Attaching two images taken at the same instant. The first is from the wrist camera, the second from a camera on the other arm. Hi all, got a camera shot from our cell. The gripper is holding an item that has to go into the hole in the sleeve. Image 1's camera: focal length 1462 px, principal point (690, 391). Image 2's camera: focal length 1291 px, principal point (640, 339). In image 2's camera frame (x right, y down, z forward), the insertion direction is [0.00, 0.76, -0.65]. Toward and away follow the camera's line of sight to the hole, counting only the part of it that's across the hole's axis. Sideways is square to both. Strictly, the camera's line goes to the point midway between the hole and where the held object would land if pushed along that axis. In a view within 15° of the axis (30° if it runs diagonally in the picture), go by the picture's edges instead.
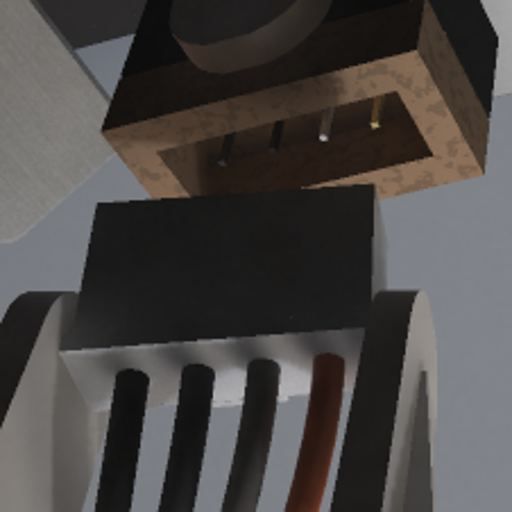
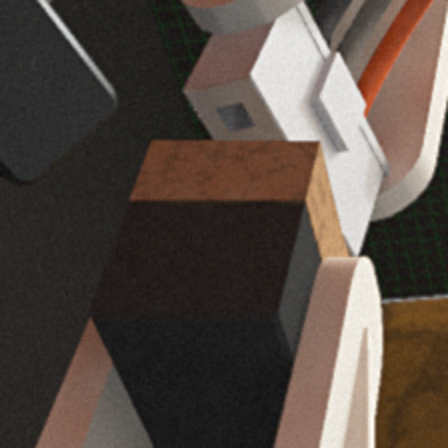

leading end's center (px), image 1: (246, 221)
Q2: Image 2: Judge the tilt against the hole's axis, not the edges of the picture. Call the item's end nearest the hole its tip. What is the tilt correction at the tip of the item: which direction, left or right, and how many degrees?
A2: Right, 4°
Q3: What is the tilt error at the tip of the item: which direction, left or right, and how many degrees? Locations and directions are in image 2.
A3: Left, 4°
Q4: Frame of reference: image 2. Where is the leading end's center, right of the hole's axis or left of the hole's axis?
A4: left
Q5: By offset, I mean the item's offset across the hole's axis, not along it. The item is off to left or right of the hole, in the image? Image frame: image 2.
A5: Left
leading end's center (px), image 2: (273, 180)
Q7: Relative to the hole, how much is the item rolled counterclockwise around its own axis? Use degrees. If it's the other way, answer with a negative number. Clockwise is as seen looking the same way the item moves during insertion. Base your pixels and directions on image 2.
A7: -17
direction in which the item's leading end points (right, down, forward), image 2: [-0.05, 0.70, -0.71]
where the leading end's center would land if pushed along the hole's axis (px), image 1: (264, 151)
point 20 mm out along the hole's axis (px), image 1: (263, 293)
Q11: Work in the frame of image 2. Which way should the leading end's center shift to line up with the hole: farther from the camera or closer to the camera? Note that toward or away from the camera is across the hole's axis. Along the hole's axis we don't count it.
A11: farther
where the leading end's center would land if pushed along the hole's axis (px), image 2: (256, 244)
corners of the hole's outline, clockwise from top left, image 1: (156, 151), (396, 90), (434, 156), (202, 212)
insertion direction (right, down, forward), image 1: [-0.02, -0.78, 0.63]
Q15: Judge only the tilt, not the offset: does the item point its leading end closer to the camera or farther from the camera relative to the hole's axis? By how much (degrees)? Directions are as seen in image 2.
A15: closer, 3 degrees
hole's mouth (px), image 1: (295, 154)
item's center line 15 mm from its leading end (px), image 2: (304, 105)
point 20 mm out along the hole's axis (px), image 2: (303, 145)
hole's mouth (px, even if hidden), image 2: (273, 262)
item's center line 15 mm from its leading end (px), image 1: (235, 335)
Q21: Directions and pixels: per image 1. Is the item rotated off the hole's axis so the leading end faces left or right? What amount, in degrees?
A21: left, 6 degrees
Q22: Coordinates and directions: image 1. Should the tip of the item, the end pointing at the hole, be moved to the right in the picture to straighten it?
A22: Yes
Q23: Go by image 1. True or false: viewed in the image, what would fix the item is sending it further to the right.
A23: True
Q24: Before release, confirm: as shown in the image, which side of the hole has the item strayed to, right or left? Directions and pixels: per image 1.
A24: Left
